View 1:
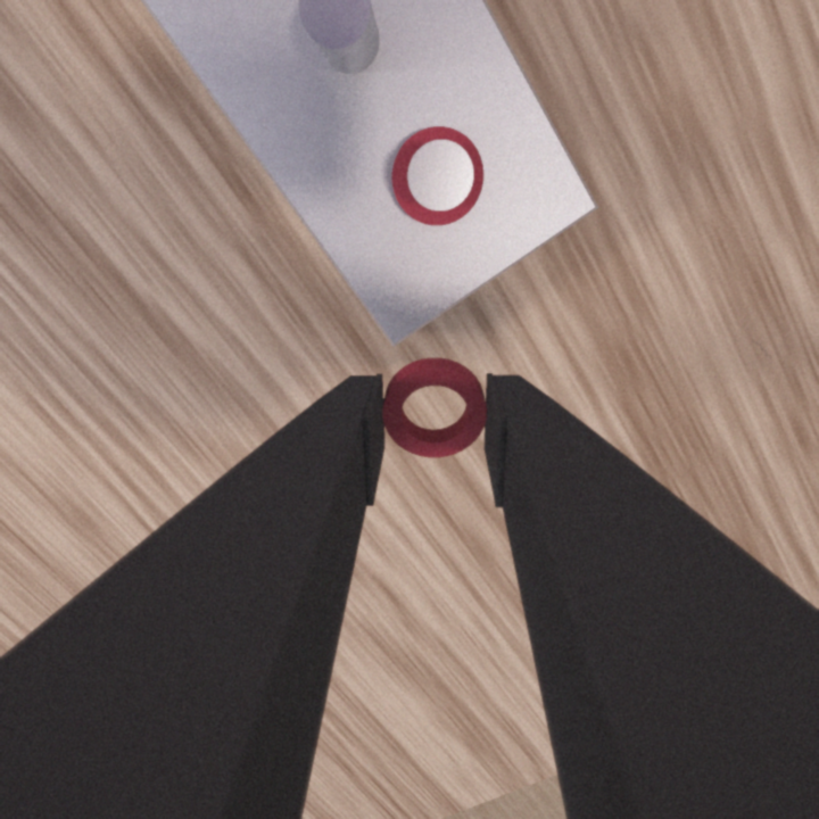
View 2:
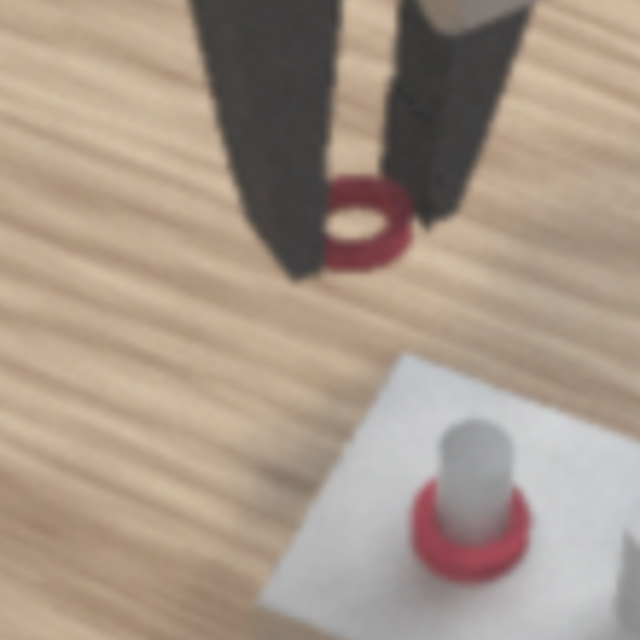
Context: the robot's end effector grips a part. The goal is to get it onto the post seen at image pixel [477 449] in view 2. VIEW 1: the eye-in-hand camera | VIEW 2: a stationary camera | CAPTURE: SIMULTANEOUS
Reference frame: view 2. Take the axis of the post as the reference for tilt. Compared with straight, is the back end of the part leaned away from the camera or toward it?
Away from the camera

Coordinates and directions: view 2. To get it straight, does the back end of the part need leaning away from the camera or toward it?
Toward the camera

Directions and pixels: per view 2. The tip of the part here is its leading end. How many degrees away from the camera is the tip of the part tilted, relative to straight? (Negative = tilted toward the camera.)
-7°

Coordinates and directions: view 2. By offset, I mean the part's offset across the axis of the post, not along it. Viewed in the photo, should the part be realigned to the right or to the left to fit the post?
Right

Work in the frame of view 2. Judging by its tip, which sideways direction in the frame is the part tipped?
Right

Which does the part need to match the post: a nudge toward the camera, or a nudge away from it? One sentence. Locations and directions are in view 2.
It needs a nudge toward the camera.

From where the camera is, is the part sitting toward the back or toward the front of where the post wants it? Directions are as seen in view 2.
back
